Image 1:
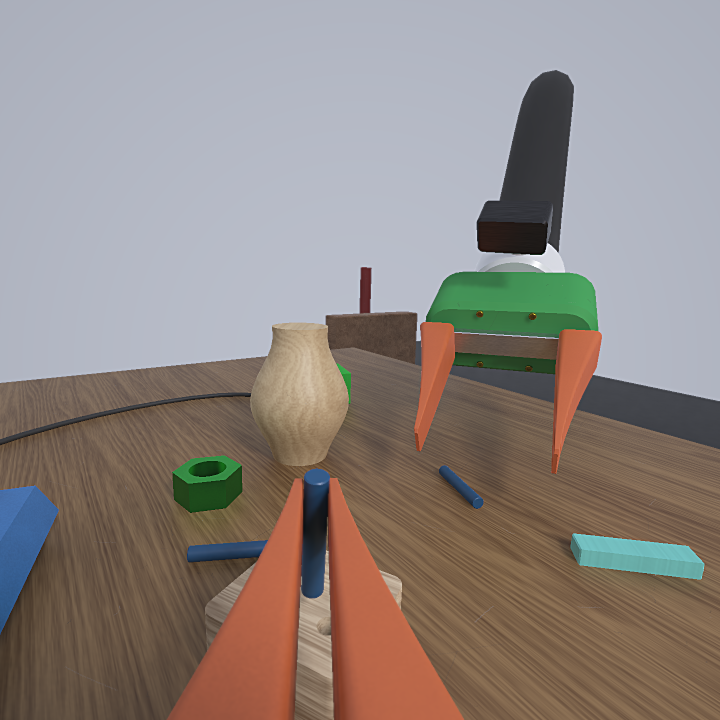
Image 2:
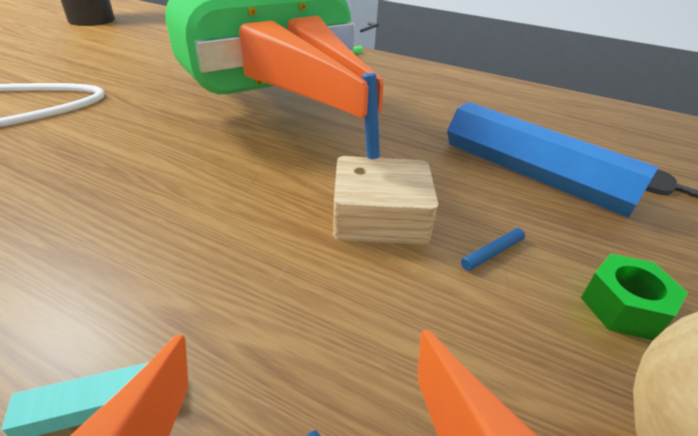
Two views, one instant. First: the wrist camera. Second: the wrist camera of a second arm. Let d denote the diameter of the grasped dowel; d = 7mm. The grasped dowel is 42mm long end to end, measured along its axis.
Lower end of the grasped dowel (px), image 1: (312, 589)
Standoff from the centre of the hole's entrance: 9.5 mm
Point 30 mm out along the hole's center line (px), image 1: (329, 537)
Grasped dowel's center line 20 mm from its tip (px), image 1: (314, 539)
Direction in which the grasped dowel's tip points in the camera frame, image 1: [-0.07, 0.92, 0.38]
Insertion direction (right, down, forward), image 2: [-0.05, 0.78, 0.62]

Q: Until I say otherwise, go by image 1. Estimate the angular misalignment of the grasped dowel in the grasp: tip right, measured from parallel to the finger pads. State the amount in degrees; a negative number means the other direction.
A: -1
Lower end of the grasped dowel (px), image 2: (373, 157)
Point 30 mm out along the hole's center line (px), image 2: (363, 119)
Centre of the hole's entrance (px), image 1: (328, 625)

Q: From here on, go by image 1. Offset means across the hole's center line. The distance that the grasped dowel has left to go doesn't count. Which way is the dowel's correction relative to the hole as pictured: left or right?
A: Right

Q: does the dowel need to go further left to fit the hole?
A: no
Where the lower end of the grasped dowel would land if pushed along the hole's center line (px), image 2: (372, 172)
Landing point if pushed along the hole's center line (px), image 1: (312, 616)

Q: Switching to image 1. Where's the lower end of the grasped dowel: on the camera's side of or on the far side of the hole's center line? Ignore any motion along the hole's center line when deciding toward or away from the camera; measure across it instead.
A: Far side

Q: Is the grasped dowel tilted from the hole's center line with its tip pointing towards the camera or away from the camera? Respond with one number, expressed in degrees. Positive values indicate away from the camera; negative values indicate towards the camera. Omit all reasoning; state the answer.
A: 11
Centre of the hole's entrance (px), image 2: (360, 171)

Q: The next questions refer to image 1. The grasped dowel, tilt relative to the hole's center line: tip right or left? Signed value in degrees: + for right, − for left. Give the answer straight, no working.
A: -2

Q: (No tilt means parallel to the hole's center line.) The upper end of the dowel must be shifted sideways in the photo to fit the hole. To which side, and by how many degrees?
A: Left, 2°

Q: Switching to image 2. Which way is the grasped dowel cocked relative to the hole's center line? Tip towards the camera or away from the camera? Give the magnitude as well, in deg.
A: 8° towards
